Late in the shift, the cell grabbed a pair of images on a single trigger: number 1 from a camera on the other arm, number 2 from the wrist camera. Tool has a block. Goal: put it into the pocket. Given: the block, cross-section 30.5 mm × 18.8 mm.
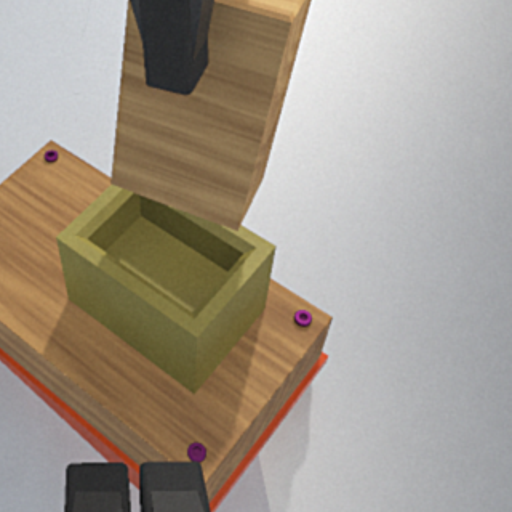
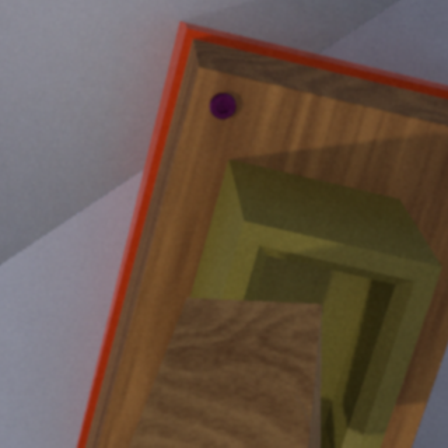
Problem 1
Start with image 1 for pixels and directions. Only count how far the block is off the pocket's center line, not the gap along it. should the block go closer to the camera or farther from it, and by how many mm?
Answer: closer to the camera, 7 mm
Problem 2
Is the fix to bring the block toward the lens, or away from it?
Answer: Toward the lens, 7 mm.
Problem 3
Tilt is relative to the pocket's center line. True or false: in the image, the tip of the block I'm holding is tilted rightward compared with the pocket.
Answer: False
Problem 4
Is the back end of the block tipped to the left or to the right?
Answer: right
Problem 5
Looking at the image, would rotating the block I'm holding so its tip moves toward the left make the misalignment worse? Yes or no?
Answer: Yes
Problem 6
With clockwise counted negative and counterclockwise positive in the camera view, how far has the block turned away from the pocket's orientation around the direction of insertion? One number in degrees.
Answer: +15°
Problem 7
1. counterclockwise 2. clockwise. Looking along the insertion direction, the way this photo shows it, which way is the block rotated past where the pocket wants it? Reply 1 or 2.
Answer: 1
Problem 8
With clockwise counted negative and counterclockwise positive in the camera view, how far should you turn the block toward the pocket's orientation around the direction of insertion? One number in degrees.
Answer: -15°
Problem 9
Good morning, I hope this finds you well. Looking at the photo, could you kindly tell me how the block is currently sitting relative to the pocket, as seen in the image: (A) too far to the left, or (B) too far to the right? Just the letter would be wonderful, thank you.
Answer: B
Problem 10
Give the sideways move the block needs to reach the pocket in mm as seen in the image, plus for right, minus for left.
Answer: -5 mm
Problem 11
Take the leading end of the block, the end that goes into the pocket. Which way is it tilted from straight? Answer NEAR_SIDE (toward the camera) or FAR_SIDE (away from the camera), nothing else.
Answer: NEAR_SIDE
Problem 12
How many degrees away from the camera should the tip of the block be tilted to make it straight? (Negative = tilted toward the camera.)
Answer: 9°
